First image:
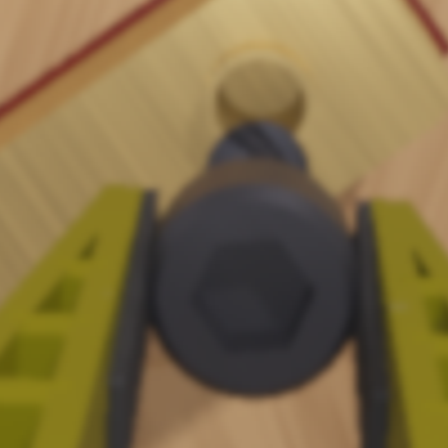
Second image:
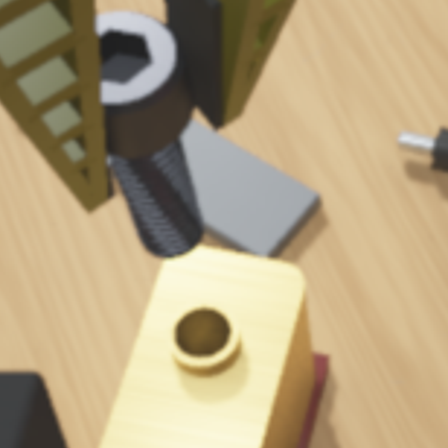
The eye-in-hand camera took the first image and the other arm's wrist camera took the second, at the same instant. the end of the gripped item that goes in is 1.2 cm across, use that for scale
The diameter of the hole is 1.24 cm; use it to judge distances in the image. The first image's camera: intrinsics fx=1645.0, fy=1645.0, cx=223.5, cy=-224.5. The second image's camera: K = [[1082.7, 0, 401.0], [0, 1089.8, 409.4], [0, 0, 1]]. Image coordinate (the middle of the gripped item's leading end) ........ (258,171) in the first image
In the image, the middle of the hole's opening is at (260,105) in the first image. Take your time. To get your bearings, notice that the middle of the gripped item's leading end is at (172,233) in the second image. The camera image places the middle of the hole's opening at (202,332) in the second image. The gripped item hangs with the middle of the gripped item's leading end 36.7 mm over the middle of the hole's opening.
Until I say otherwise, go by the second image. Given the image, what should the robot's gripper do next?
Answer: It's lined up and straight, so push it straight in.
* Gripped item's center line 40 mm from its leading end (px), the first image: (253,281)
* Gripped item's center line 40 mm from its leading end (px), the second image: (123,76)
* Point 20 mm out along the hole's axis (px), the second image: (186,282)
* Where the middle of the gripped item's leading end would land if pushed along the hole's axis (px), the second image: (203,332)
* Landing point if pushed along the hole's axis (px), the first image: (261,105)
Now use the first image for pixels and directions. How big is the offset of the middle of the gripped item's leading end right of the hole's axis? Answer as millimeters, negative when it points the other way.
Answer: 0.1
